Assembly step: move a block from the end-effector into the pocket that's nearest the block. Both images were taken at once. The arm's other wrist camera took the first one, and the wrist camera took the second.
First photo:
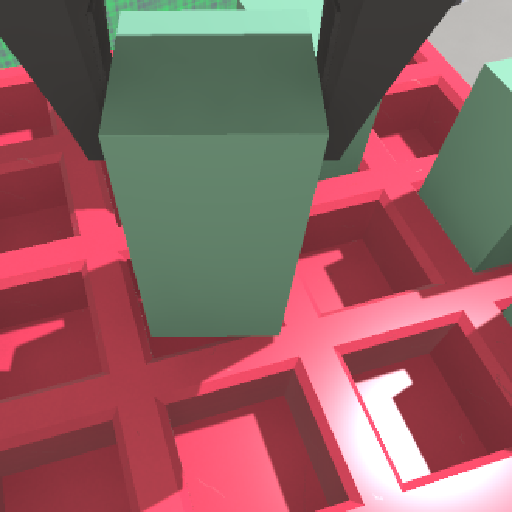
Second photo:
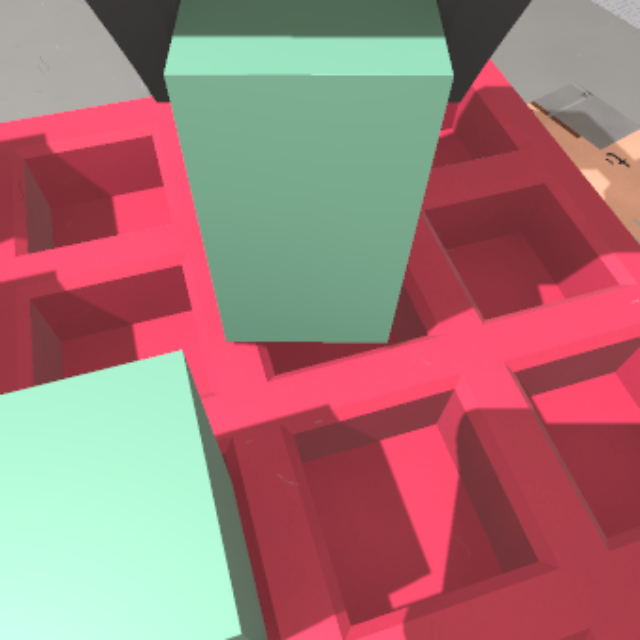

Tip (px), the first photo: [215, 283]
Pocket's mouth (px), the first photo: [197, 287]
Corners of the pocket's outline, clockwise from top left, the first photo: [125, 255], [236, 228], [276, 322], [151, 355]
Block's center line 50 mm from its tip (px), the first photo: [213, 106]
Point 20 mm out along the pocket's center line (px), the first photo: [194, 236]
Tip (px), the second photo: [307, 277]
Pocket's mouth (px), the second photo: [329, 286]
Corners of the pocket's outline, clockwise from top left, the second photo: [236, 246], [374, 215], [430, 329], [274, 370]
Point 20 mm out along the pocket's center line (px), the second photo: [333, 220]
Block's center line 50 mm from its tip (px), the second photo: [308, 49]
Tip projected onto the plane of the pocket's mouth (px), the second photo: [306, 284]
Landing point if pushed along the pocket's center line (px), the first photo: [215, 288]
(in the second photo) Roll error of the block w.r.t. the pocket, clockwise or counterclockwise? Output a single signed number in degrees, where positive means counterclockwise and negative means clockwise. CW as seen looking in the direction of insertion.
-17
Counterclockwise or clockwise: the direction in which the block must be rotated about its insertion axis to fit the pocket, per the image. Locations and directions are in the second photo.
counterclockwise
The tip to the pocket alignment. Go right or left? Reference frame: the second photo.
Right
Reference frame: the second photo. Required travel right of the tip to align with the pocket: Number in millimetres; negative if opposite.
4.8
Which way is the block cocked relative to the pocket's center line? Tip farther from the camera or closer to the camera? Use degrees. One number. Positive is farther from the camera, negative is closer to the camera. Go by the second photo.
0
